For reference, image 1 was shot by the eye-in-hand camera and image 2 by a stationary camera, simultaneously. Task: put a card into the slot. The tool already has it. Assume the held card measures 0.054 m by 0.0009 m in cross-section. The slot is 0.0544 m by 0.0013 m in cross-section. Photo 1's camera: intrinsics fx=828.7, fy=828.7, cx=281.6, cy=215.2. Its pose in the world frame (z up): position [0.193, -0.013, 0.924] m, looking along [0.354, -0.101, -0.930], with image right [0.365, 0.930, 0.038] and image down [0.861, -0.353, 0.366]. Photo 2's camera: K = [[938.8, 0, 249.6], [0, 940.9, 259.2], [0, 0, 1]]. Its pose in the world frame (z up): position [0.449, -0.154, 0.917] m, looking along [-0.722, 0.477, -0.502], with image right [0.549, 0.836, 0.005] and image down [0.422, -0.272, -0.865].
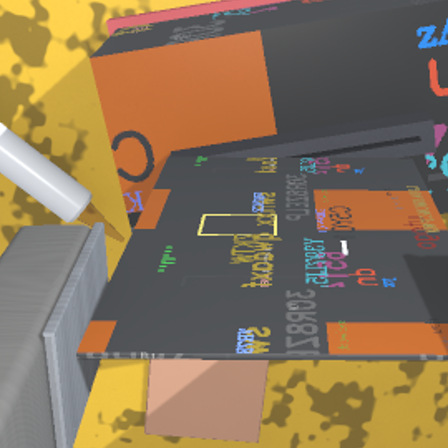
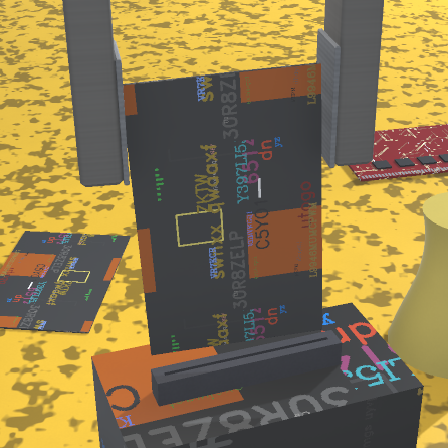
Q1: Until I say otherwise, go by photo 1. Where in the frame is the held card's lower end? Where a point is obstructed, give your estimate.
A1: (289, 159)

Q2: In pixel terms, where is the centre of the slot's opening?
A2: (302, 157)

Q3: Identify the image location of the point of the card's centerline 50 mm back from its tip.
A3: (291, 246)

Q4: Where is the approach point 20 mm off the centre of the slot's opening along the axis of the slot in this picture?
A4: (308, 186)

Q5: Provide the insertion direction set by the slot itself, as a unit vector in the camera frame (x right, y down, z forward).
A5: [-0.04, -0.37, 0.93]

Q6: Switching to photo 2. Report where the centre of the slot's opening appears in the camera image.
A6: (248, 355)

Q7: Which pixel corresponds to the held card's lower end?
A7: (237, 342)

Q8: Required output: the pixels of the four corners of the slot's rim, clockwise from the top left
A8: (166, 372), (324, 337), (325, 340), (168, 374)

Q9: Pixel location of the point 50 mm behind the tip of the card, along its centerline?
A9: (229, 196)

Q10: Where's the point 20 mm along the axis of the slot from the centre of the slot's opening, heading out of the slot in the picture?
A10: (248, 301)

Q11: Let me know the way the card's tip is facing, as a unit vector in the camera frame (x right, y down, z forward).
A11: [0.04, 0.87, 0.50]

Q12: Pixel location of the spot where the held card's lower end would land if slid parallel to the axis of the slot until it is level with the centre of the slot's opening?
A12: (237, 354)

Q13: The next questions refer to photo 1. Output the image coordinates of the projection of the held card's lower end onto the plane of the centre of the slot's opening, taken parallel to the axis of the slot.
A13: (288, 152)

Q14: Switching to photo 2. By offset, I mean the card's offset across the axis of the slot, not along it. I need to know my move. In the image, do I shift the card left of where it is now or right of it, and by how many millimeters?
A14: Right of it, 3 mm

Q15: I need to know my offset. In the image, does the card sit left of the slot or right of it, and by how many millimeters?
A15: Left of it, 3 mm

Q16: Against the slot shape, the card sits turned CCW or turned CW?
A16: CW

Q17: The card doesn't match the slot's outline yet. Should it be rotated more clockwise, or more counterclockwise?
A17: It should be rotated more counterclockwise.

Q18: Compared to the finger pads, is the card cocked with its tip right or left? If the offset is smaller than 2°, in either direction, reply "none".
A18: right

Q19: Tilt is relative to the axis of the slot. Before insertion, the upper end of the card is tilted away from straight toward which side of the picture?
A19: Left

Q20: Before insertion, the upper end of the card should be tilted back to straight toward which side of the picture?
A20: Right

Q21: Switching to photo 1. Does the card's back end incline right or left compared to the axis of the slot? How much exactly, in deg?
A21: left, 2°

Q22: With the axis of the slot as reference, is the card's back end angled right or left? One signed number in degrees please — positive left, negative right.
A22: 2
